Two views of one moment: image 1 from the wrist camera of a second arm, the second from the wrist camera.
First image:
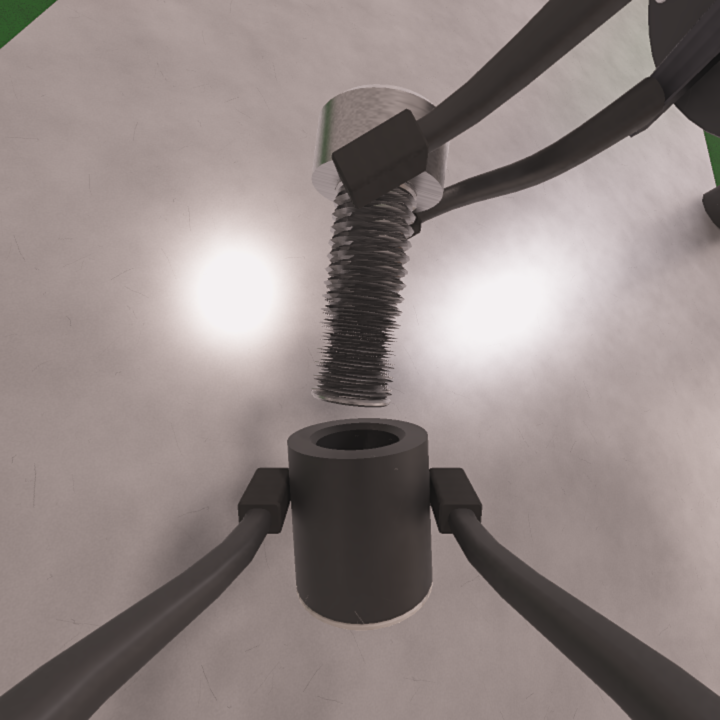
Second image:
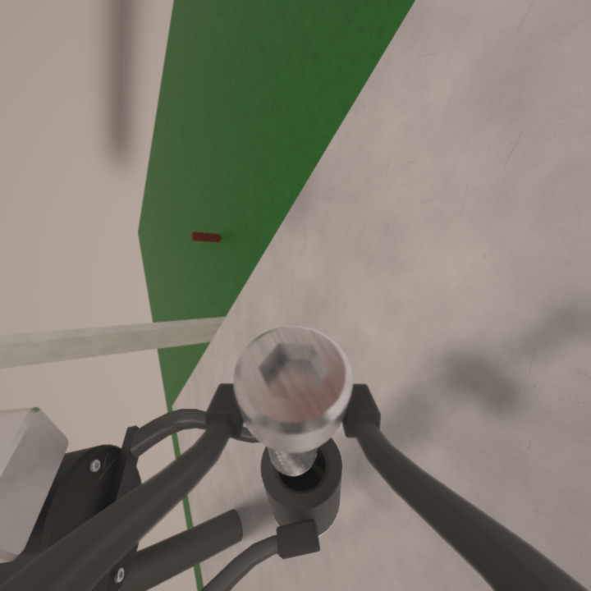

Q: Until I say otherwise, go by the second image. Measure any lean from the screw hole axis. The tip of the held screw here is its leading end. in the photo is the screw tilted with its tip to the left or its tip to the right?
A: left
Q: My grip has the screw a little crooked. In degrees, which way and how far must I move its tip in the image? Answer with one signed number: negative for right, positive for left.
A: -3°
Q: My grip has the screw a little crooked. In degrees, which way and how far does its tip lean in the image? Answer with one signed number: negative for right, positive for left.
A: 3°
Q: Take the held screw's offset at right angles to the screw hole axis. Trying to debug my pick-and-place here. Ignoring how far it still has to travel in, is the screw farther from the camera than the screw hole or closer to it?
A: Farther
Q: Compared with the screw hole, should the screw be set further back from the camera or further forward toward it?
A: Further forward
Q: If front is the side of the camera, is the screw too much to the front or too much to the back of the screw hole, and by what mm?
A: Too much to the back, 1.2 mm.
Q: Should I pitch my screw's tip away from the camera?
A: No.
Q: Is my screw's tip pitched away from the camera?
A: Yes.
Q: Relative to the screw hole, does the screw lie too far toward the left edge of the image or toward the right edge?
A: It lies too far toward the left edge.
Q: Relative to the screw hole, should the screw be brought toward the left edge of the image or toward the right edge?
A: It should be brought toward the right edge.
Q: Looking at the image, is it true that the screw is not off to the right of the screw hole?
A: Yes
